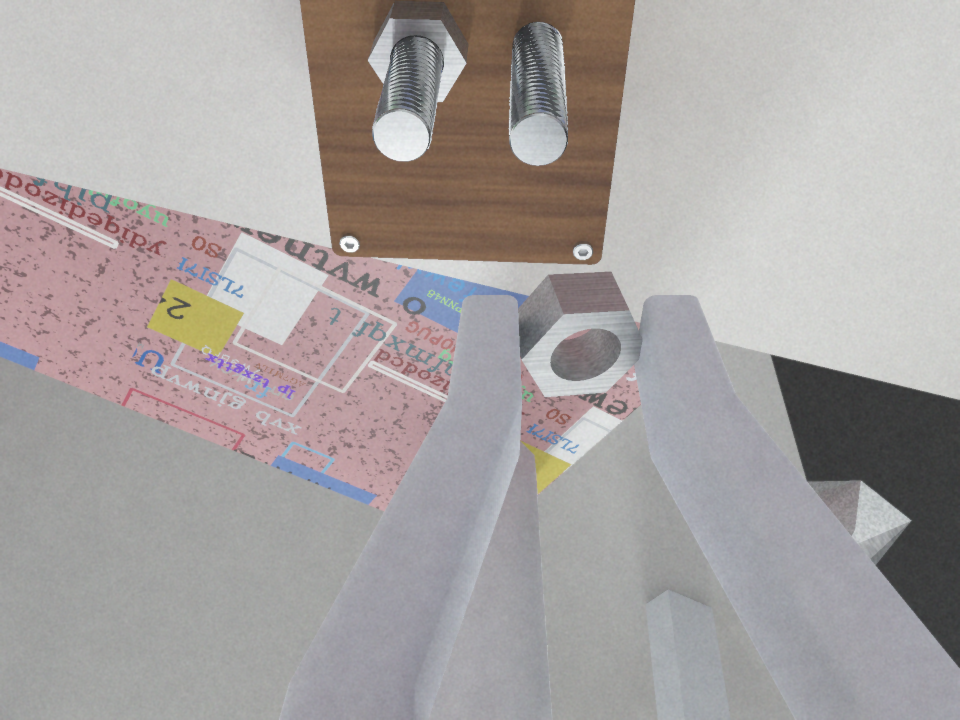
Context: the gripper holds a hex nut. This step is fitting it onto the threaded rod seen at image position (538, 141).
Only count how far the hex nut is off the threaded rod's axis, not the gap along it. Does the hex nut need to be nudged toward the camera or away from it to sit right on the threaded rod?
Toward it
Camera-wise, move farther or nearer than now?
Nearer
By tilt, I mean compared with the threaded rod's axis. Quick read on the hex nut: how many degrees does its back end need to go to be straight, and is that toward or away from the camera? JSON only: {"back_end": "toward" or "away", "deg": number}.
{"back_end": "toward", "deg": 3}
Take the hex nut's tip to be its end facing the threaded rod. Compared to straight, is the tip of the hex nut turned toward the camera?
Yes
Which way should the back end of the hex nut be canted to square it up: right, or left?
It should be canted left.
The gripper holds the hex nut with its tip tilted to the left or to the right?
The tip is tilted to the left.
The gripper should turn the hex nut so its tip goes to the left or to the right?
So the tip goes to the right.
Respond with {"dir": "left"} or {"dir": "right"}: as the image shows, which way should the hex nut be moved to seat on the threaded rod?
{"dir": "left"}
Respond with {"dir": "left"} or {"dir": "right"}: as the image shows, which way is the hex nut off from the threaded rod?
{"dir": "right"}
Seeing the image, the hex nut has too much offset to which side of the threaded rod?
The right
